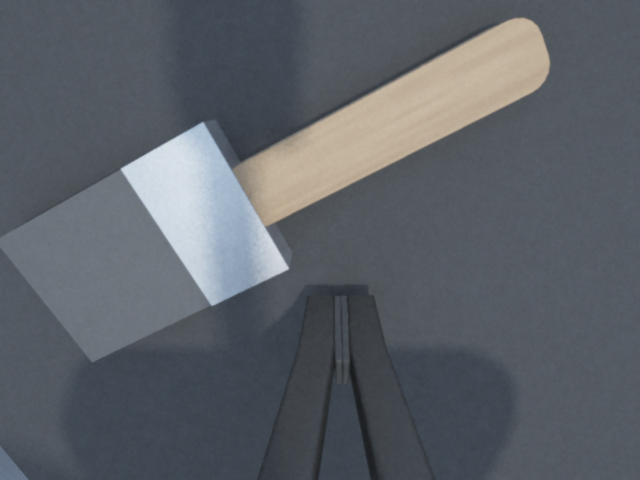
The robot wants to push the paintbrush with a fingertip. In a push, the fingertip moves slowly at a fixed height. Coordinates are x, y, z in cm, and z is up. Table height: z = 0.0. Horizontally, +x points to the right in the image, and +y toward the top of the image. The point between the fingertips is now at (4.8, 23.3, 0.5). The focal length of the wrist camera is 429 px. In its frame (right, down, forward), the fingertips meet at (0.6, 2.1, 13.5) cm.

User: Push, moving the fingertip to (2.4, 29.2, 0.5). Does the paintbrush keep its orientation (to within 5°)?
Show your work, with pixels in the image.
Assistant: The push goes from (340, 307) to (255, 114).
In the image, it goes mostly up.
The center of mass is at (231, 205).
The push's line passes right of the center of mass.
Pushing up, right of the center of mass, turns it counterclockwise.
Answer: No.

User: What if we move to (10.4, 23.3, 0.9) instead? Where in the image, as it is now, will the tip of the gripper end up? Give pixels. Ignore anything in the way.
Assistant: (525, 315)

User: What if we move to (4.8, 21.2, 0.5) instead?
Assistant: (339, 364)

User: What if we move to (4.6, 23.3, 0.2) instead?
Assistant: (332, 304)

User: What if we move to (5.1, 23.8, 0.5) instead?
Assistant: (349, 293)

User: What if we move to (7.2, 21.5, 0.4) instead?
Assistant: (411, 357)
